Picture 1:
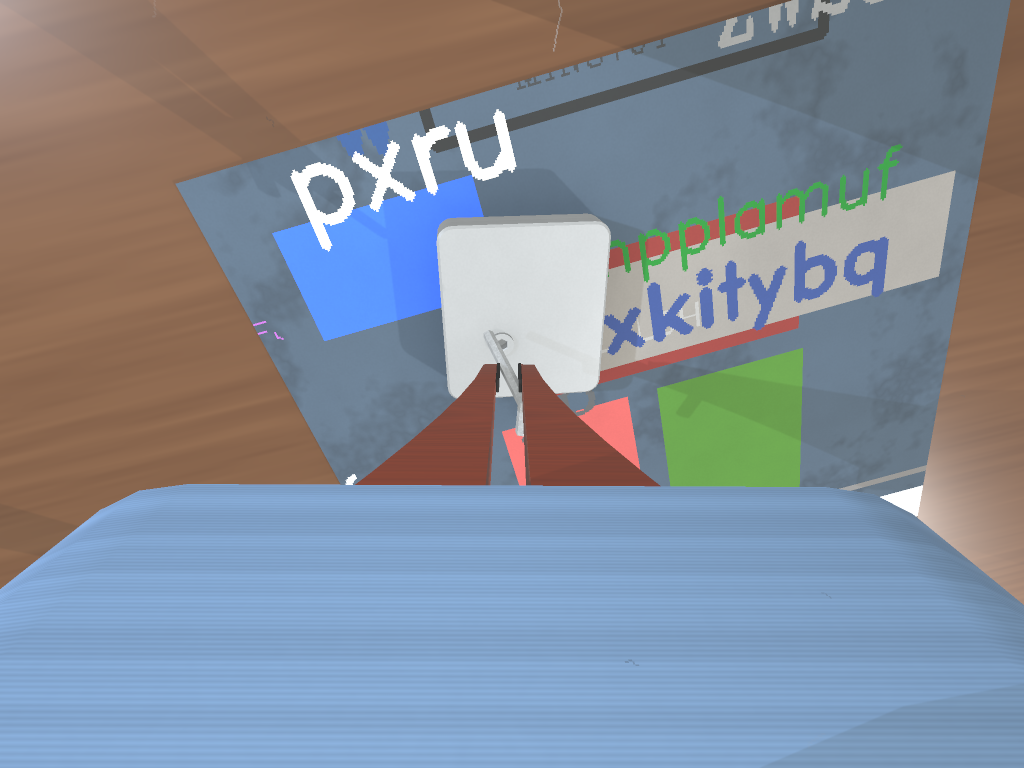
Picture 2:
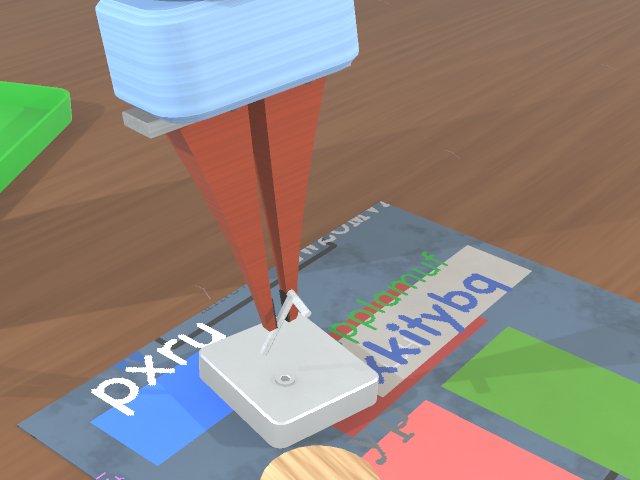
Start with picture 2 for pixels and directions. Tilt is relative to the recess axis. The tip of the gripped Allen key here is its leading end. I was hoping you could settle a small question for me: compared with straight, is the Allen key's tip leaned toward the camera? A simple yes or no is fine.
No
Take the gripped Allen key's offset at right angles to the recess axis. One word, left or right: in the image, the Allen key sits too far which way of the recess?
left
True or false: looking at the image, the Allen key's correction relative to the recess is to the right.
True
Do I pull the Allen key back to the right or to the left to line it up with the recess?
right
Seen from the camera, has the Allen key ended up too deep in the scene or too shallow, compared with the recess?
Too deep
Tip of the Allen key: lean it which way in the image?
Right
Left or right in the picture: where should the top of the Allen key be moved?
Left
